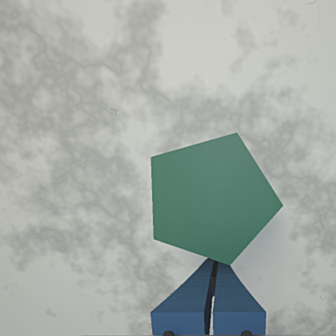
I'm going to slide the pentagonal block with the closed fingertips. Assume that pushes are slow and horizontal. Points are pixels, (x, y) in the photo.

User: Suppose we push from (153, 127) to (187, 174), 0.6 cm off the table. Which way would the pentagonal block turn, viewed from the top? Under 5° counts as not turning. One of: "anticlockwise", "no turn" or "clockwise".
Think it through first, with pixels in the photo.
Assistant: In the photo, it goes mostly down.
The center of mass is at (213, 192). Projected to the push's height, it's at (215, 186).
The push's line passes left of the center of mass.
Pushing down, left of the center of mass, turns it counterclockwise.
Answer: anticlockwise
